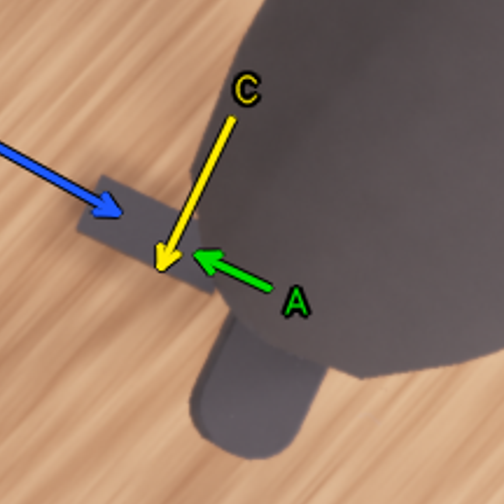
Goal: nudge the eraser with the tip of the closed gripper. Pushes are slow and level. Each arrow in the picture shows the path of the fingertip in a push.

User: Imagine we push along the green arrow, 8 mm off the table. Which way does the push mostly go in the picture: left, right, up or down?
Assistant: left

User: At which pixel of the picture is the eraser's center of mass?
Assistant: (157, 235)

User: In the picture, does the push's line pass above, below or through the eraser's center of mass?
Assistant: Through it

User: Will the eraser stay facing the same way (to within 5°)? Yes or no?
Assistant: Yes
